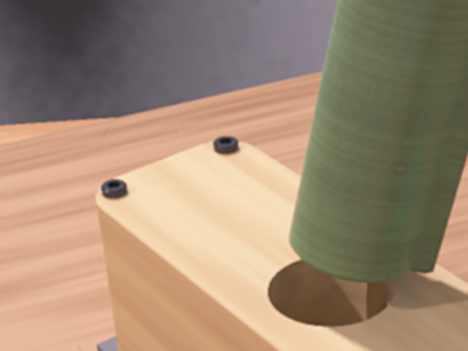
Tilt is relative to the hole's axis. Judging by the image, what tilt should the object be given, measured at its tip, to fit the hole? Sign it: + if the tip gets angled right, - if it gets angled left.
12.1°
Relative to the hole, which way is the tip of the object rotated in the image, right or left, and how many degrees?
Left, 12.1 degrees
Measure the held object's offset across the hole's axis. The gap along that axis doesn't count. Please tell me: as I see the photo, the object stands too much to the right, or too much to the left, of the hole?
Too much to the right
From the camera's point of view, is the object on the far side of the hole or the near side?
The far side
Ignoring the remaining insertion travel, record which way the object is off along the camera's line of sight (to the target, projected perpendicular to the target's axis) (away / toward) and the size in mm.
Away, 3 mm
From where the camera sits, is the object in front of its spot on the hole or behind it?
behind
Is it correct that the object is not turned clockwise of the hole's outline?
No
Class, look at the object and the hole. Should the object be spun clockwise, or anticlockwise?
anticlockwise
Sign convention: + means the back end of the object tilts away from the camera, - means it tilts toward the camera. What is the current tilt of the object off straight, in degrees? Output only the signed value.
+6.1
